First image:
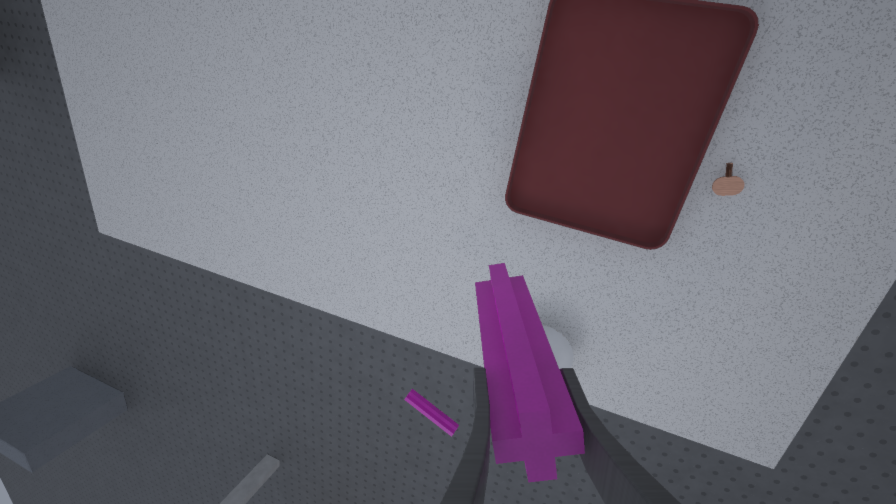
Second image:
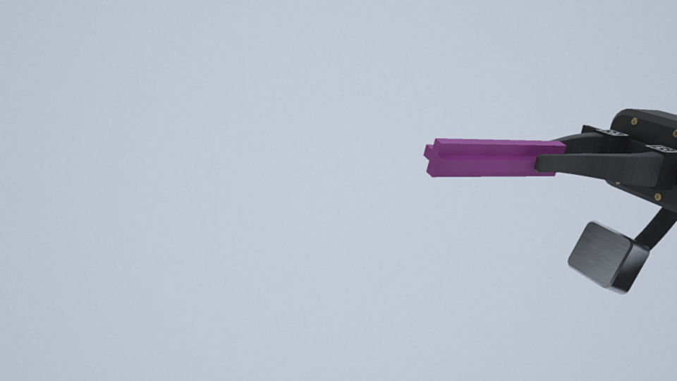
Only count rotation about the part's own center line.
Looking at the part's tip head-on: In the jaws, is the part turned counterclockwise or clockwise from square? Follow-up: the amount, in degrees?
Clockwise, 10 degrees
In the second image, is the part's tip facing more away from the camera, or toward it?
Toward
